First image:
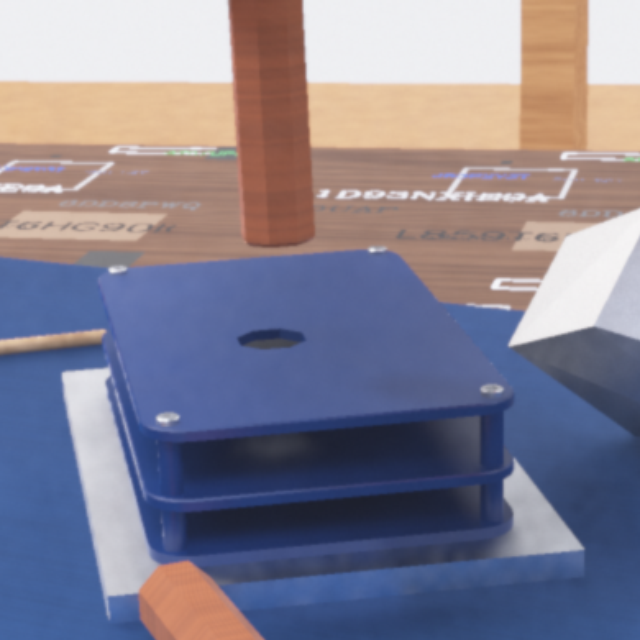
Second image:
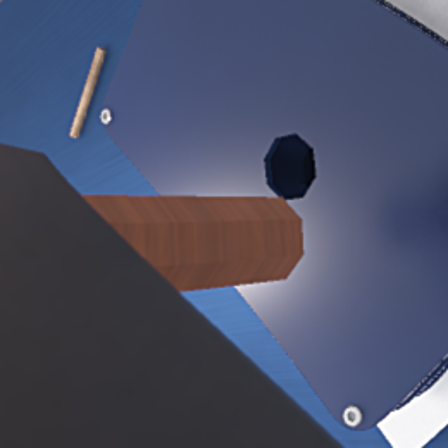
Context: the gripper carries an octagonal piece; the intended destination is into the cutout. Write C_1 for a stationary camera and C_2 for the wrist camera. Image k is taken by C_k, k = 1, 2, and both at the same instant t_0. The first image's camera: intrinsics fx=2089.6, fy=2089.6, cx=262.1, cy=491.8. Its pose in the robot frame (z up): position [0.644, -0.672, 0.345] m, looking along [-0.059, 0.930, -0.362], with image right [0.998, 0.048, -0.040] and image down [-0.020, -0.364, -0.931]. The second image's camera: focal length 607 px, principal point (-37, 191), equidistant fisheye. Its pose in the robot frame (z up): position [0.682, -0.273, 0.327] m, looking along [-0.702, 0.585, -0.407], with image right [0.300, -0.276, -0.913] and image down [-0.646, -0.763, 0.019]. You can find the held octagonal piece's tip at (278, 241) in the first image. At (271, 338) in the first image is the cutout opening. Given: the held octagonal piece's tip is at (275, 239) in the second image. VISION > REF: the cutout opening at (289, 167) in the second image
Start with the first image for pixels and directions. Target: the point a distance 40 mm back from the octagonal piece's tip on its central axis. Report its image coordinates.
(268, 52)

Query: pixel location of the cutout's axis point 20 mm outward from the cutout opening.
(268, 253)

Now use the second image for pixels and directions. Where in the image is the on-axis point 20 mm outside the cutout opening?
(237, 166)

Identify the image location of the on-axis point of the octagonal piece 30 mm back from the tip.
(153, 245)

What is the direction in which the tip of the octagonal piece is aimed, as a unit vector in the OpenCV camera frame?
[0.93, 0.01, 0.36]

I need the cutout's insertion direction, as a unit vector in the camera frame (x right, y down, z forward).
[0.91, -0.02, 0.41]

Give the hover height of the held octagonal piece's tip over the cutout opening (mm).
28.3 mm

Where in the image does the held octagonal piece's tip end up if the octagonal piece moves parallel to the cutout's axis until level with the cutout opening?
(347, 229)

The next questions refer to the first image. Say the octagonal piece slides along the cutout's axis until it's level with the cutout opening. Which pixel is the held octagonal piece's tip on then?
(283, 367)

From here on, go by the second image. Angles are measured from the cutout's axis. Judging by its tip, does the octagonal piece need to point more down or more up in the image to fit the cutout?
up

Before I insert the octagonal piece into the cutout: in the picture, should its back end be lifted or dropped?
Dropped

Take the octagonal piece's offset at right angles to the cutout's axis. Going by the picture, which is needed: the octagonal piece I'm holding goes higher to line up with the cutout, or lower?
higher

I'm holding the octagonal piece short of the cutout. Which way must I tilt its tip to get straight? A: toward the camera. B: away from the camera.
B

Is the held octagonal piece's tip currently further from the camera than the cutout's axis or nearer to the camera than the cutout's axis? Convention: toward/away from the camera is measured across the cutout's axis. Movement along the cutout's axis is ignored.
Nearer

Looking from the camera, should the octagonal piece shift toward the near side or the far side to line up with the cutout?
Far side
